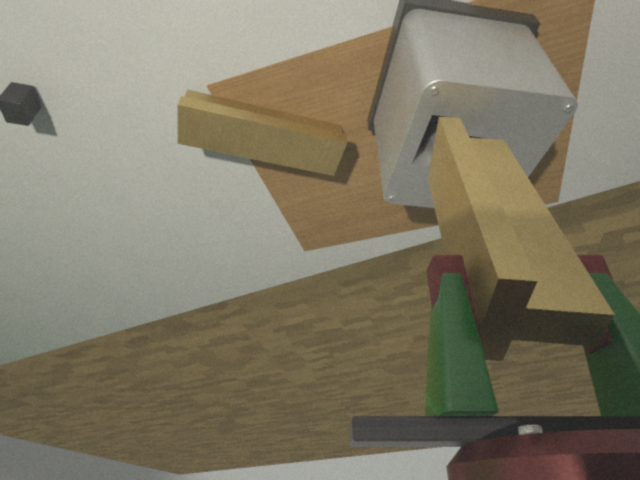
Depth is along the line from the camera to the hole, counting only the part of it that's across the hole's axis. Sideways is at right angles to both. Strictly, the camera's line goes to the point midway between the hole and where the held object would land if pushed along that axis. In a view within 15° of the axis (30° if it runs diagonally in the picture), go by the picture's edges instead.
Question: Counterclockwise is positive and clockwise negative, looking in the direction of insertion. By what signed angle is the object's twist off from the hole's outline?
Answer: +8.1°
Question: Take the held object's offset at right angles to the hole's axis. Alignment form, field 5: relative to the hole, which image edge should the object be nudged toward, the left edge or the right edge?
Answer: Left edge
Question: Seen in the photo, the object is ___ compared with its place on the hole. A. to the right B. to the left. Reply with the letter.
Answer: A
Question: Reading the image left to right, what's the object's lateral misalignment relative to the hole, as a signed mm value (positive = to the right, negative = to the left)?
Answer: +7 mm
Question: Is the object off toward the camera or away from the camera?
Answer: toward the camera
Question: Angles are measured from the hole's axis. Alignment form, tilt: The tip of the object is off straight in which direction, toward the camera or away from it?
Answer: The tip is off straight by 15.9° away from the camera.
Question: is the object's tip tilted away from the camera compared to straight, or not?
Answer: yes
